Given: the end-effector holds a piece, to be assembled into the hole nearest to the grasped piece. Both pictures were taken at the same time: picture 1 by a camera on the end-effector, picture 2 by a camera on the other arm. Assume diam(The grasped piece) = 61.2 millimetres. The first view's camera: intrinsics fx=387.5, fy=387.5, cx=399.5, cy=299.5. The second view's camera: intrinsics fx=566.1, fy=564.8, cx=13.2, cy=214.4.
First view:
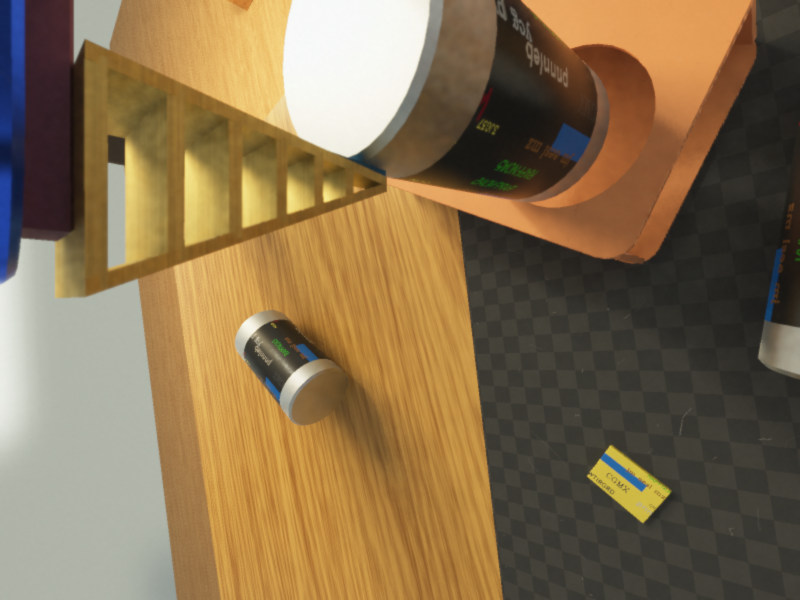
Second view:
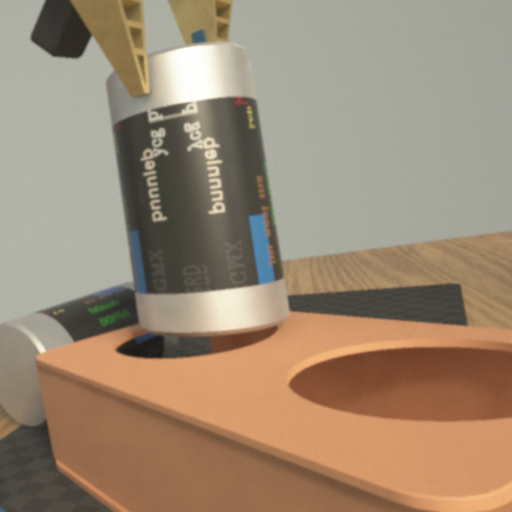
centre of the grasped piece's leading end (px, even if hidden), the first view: [538, 134]
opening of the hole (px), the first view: [564, 129]
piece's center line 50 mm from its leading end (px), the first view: [479, 106]
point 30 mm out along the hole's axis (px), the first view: [536, 106]
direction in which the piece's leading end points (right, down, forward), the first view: [0.69, -0.10, 0.72]
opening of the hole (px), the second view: [192, 335]
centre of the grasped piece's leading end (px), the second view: [212, 322]
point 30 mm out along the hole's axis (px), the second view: [178, 268]
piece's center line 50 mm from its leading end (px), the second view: [195, 208]
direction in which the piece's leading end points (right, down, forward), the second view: [0.13, 0.99, -0.05]
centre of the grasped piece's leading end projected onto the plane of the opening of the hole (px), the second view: [214, 334]
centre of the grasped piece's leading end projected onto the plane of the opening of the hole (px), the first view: [543, 137]
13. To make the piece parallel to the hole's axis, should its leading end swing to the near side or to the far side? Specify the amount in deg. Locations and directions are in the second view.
far side, 3 degrees
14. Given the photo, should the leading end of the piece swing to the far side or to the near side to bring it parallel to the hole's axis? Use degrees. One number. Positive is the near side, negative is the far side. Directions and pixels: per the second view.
-3
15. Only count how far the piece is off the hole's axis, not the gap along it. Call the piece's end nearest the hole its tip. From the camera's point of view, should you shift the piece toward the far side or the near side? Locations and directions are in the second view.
The far side
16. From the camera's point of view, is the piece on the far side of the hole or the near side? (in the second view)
The near side
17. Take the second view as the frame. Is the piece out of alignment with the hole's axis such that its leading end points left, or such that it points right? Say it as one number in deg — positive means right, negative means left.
-3
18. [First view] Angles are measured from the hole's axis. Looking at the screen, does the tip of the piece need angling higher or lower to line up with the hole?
Lower
